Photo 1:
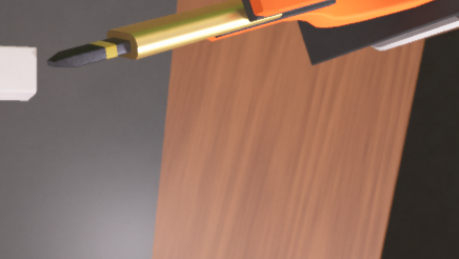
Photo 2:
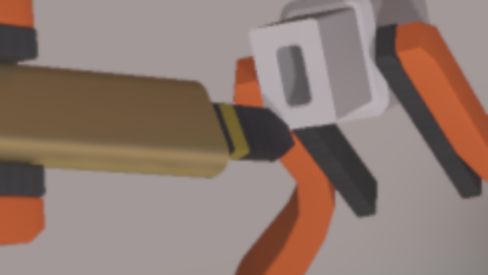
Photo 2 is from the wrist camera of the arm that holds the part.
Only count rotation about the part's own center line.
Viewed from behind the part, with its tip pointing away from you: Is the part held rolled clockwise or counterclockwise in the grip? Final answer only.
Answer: counterclockwise
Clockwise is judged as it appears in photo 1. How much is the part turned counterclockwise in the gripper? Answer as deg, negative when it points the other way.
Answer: -21
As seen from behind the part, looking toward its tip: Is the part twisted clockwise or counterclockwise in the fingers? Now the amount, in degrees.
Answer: counterclockwise, 21°
